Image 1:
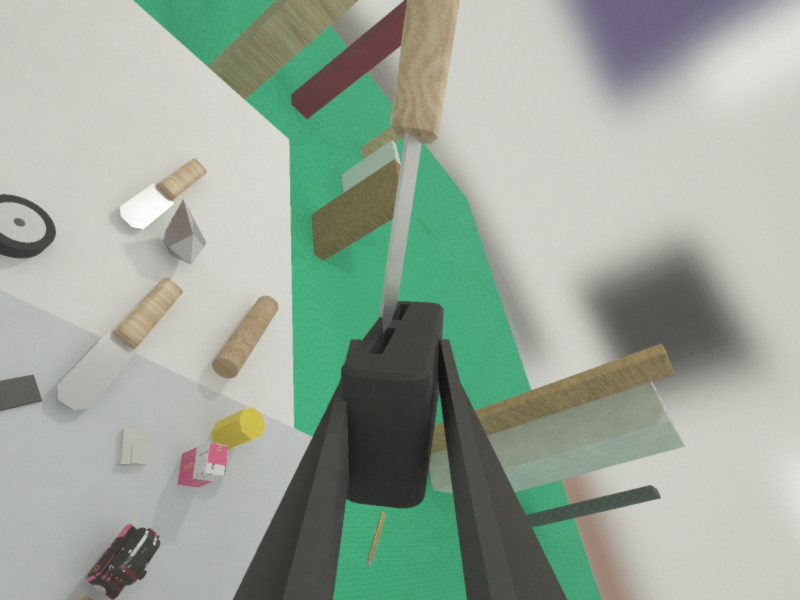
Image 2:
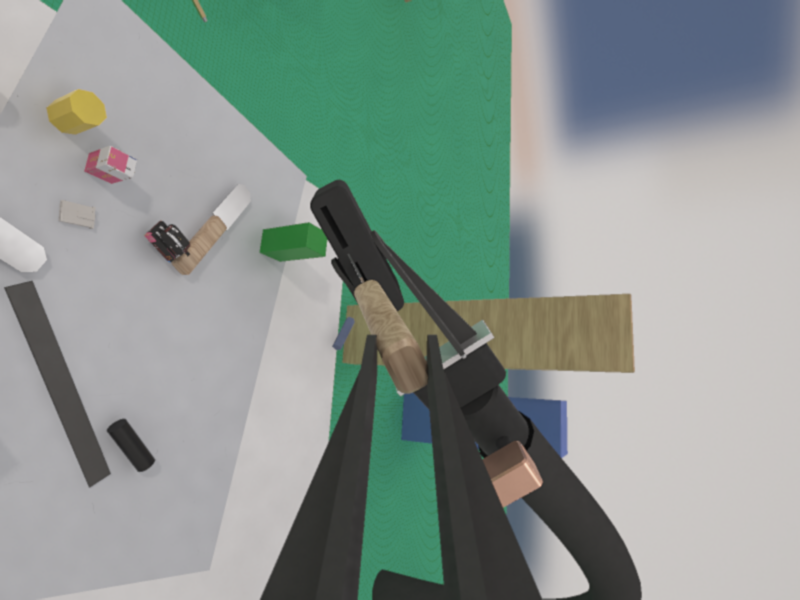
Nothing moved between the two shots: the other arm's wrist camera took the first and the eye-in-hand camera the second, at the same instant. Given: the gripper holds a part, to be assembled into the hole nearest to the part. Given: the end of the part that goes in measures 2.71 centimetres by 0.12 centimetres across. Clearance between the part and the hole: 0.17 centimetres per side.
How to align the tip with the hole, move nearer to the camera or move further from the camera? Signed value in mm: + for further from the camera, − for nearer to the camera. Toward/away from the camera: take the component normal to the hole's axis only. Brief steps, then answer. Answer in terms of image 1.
Image 1: tip at [386, 328], hole at [383, 339]
Image 2: tip at [355, 268], hole at [364, 281]
Let g be the gap along the axis, d the offset away from image 1's camera, and s the offset to the right in image 1
s ≈ 0.8 mm
In image 1 it looks 4.2 mm out along the axis: 0.95 g + 0.3 d = 4.2
In image 2 it looks -9.3 mm out along the axis: 0.32 g - 0.8 d - 0.5 s = -9.3
Solving: g = 0.8 mm, d = 11.4 mm
Answer: -11.4

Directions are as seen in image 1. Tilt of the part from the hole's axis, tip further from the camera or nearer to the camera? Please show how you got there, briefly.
If it were straight, the part would be seen about 74° from end-on
It's seen about 72° from end-on
Its tail end leans 74 - 72 = 2° nearer to the camera, so its tip points further from the camera
Answer: further

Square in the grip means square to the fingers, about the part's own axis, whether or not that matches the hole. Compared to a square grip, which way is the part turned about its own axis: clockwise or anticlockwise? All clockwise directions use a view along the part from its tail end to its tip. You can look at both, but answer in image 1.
anticlockwise

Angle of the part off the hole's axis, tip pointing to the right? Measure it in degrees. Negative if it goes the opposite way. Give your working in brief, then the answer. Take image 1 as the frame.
Tip at [386, 328]
50 mm back along its center line: [406, 191]
If it were straight, that would be at [388, 190]
The difference has a component of 17.3 px to the right
At about 2.88 px/mm, that's 17.3 / 2.88 = 6.0 mm
Its tail end leans asin(6.0 / 50) = 7° that way, so its tip points to the left
Answer: -7

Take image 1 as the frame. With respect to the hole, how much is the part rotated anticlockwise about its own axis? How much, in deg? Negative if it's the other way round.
-3
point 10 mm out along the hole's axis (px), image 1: [384, 311]
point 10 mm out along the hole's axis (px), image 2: [365, 286]
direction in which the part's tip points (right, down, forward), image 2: [-0.22, -0.31, 0.92]
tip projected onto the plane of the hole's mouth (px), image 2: [355, 268]
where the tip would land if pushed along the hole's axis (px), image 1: [386, 330]
